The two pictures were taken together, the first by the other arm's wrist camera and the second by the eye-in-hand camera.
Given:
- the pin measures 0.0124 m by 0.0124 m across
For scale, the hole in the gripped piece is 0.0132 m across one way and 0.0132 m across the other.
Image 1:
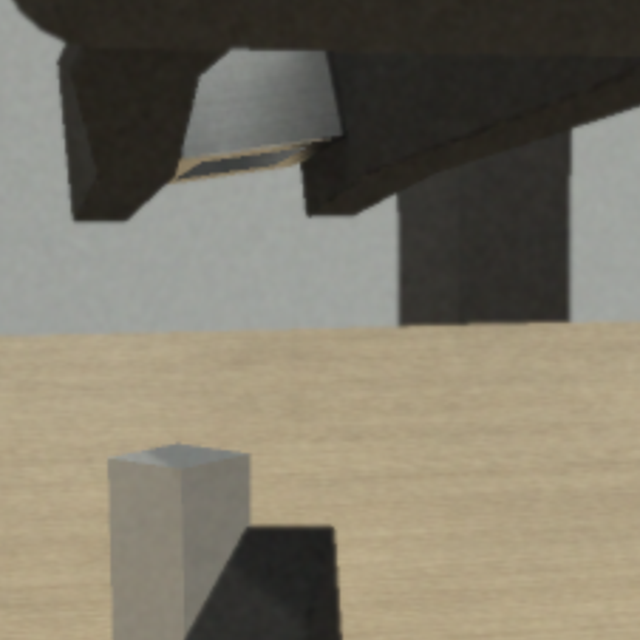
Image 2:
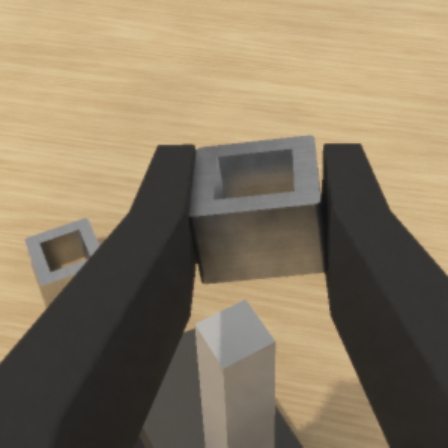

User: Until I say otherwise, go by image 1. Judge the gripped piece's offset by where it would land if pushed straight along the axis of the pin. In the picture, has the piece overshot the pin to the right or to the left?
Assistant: It has overshot to the right.
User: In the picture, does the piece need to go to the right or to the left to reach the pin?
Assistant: It needs to go to the left.
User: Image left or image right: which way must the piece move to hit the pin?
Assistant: Image left
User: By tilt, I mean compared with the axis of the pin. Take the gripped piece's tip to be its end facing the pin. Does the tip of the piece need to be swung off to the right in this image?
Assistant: No.
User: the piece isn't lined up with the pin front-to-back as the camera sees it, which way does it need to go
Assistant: back, away from the camera
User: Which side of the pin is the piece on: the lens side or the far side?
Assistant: the lens side
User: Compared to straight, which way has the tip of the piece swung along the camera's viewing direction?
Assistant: Toward the camera
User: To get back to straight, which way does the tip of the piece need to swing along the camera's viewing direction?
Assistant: Away from the camera
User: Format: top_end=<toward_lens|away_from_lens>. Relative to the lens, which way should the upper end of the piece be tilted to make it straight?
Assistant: top_end=toward_lens
